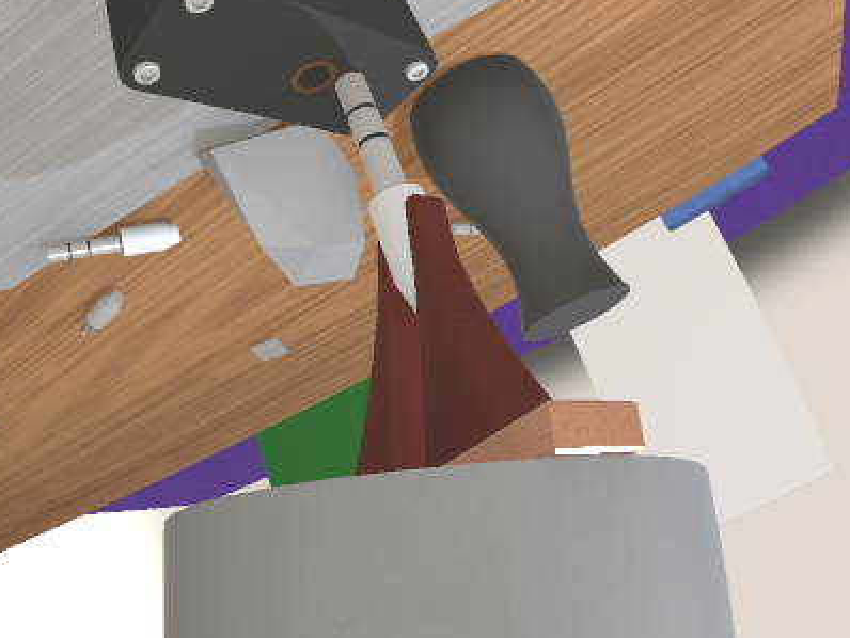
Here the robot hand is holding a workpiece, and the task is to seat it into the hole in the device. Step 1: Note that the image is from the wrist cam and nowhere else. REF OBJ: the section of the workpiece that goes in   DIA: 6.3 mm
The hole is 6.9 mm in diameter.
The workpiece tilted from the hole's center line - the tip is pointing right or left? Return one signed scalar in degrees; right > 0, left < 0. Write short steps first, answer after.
Tip at x=348, y=78
30 mm back along its center line: x=395, y=199
If it were straight, that would be at x=399, y=198
The difference has a component of 3.9 px left
At about 5.33 px/mm, that's 3.9 / 5.33 = 0.7 mm
Its rear end leans asin(0.7 / 30) = 1° that way, so its tip points right
Final answer: 1

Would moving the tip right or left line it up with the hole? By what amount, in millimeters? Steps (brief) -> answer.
Tip at x=348, y=78, hole at x=314, y=77
Gap along the axis ≈ 1.4 mm
Pushed straight in, it lands at x=346, y=74
Its miss has a component of 30.5 px right
Scale that way ≈ 4.85 px/mm
Offset = 30.5 / 4.85 = 6.3 mm
Final answer: left, 6.3 mm

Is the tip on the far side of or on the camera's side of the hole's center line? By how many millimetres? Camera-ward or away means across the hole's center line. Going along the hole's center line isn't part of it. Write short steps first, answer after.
Tip at x=348, y=78, hole at x=314, y=77
Gap along the axis ≈ 1.4 mm
Pushed straight in, it lands at x=346, y=74
Its miss has a component of 9.4 px away from the camera
Scale that way ≈ 2.9 px/mm
Offset = 9.4 / 2.9 = 3.2 mm
Final answer: far side, 3.2 mm

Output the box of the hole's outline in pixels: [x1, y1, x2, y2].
[298, 65, 330, 88]

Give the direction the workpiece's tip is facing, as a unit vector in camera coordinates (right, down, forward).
[-0.30, -0.86, 0.41]
